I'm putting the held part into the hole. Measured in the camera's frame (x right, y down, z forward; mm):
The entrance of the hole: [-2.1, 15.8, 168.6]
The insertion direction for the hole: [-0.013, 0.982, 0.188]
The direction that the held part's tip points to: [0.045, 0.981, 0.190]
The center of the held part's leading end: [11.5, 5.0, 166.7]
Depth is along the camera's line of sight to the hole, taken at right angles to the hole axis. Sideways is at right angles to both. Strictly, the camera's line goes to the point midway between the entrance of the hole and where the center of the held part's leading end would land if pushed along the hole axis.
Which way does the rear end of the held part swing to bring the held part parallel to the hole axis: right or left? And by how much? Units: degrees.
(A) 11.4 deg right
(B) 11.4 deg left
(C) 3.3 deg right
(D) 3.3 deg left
C

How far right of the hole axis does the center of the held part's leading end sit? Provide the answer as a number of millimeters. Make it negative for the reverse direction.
13

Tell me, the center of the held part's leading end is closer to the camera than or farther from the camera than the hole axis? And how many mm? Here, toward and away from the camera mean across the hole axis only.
farther, 1 mm

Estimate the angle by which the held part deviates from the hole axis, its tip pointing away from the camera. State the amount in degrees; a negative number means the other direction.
0.2
